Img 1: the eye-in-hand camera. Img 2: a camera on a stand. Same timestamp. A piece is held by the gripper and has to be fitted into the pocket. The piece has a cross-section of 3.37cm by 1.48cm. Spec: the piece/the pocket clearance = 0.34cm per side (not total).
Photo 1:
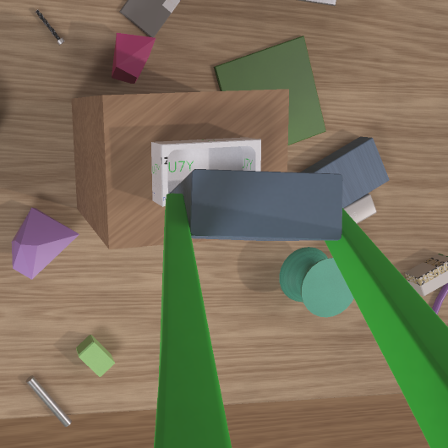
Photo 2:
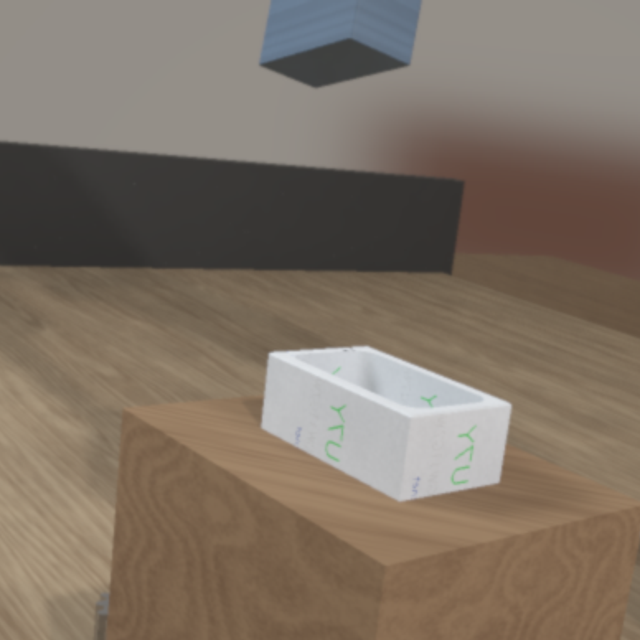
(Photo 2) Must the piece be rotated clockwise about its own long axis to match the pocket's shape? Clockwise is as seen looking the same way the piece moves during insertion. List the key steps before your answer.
Across its tip, its midline runs from x=300, y=52 to x=361, y=78
Matched to the pocket, that would run from x=302, y=51 to x=359, y=78
So it's rolled about 5° clockwise
=> no
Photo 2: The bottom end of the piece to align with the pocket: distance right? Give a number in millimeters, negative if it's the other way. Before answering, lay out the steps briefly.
Tip at x=331, y=65, pocket at x=386, y=377
Gap along the axis ≈ 59.7 mm
Pushed straight in, it lands at x=299, y=353
Its miss has a component of 89.4 px left
Scale that way ≈ 4.8 px/mm
Offset = 89.4 / 4.8 = 18.6 mm
=> 18.6
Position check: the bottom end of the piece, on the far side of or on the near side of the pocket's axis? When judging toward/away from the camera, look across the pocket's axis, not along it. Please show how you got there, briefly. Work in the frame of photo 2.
Photo 2: tip at x=331, y=65, pocket at x=386, y=377
Photo 1: tip at x=217, y=217, pocket at x=212, y=172
Let g be the gap along the axis, d the offset away from photo 2's camera, and s the offset to the right in photo 2
s ≈ -18.6 mm
In photo 2 it looks 60.4 mm out along the axis: 0.97 g + 0.25 d + 0.01 s = 60.4
In photo 1 it looks 6.2 mm out along the axis: 0.37 g - 0.87 d + 0.32 s = 6.2
Solving: g = 59.5 mm, d = 11.4 mm
=> far side
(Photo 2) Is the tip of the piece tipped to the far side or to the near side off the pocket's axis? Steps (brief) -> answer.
If it were straight, the piece would be seen about 91° from end-on
It's seen about 108° from end-on
Its back end leans 108 - 91 = 17° to the far side, so its tip points to the near side
=> near side
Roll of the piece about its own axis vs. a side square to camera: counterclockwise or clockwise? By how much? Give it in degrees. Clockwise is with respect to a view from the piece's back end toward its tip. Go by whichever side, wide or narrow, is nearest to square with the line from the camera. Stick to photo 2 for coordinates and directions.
31° counterclockwise
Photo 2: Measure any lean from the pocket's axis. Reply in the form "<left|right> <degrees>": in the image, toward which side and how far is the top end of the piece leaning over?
right 3
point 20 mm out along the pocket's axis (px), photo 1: x=229, y=178
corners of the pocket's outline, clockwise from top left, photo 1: x=167, y=150, x=255, y=145, x=255, y=194, x=168, y=200
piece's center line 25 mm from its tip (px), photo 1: x=231, y=213
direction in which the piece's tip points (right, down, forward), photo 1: [-0.01, 0.03, 1.00]
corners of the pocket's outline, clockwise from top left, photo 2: x=286, y=354, x=365, y=349, x=493, y=400, x=412, y=410
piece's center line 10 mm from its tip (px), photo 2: x=340, y=17
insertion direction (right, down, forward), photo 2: [-0.14, 0.96, 0.25]
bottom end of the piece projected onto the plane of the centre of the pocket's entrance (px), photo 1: x=167, y=192
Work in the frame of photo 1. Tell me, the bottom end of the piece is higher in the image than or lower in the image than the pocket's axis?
lower
